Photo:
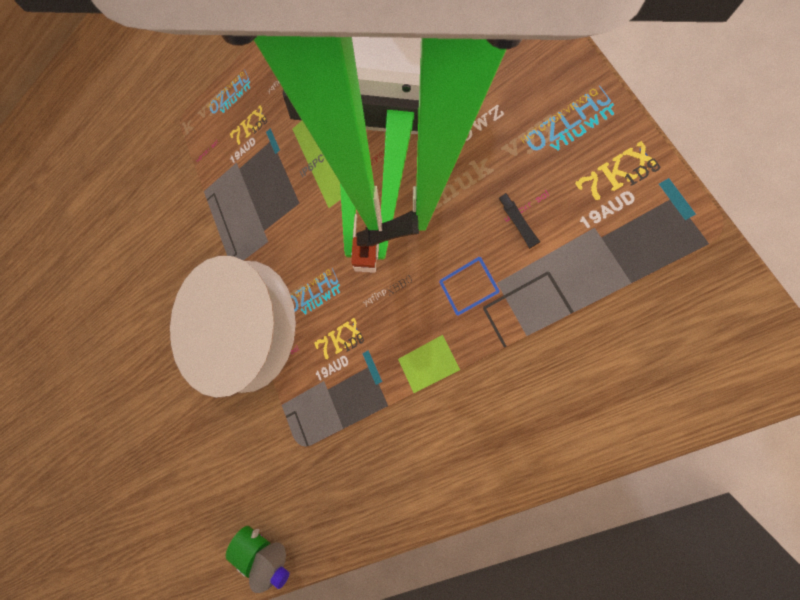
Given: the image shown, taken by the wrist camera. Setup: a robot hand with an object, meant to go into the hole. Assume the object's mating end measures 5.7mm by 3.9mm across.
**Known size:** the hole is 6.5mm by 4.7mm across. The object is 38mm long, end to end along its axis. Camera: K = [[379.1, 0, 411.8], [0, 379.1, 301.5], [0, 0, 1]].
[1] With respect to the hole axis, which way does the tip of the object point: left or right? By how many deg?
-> 31.7° left
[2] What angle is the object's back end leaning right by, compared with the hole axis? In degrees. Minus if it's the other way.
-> 31.7
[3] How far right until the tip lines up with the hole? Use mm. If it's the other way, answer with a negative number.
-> 0
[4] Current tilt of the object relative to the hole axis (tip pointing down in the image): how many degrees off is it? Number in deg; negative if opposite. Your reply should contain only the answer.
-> -2.6
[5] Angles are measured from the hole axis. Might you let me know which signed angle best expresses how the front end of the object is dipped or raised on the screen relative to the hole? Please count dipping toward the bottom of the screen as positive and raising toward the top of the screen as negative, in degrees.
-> -2.6°
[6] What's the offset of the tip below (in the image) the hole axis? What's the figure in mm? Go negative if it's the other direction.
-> 2
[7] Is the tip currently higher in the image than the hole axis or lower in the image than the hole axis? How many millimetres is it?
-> 2 mm lower
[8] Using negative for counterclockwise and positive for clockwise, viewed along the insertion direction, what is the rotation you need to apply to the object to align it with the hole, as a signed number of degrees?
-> +8.1°
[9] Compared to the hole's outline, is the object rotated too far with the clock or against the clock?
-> against
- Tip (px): (360, 239)
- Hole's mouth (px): (364, 251)
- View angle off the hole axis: 12.5°
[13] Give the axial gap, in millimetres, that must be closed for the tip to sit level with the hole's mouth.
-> Unclear when looking along the axis: about 30 to 51 mm. A look from the side would settle it.
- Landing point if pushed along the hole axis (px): (363, 255)
